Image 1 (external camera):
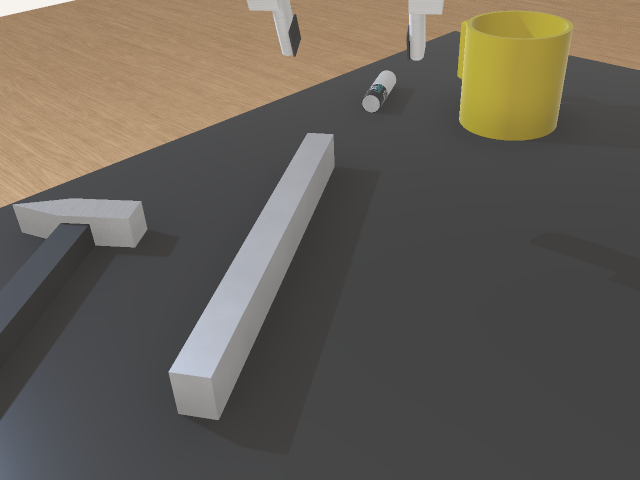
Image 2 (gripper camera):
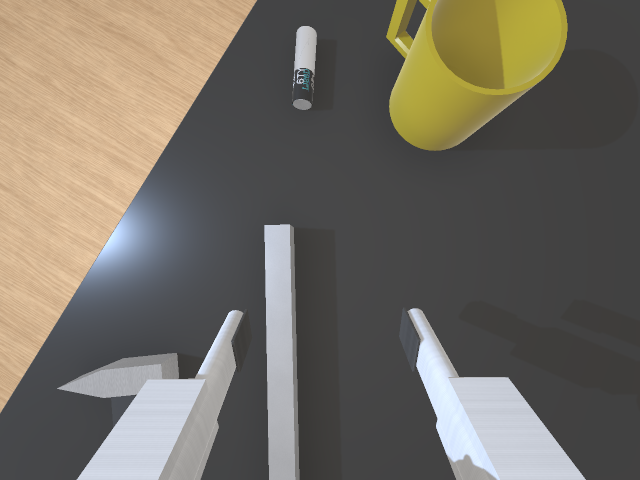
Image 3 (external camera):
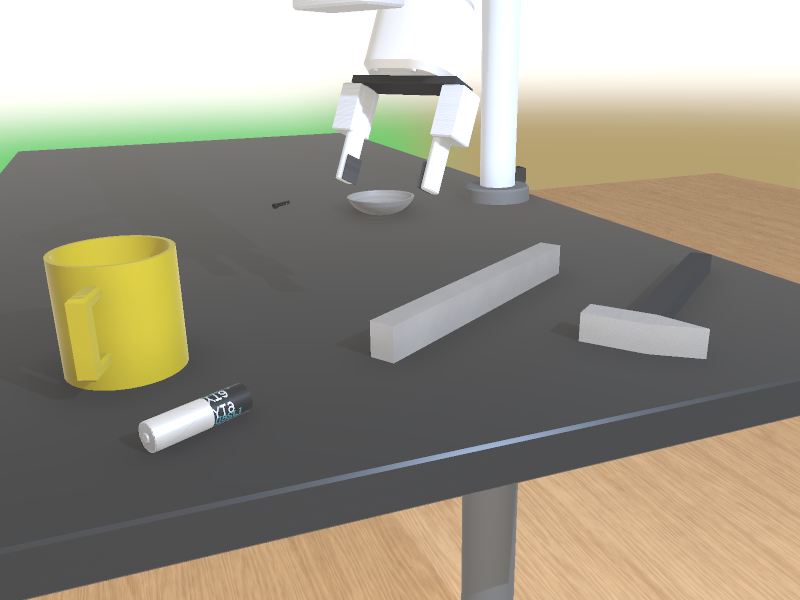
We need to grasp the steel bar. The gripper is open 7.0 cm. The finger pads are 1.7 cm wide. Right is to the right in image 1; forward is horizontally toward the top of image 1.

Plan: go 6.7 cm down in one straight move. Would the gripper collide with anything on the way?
No
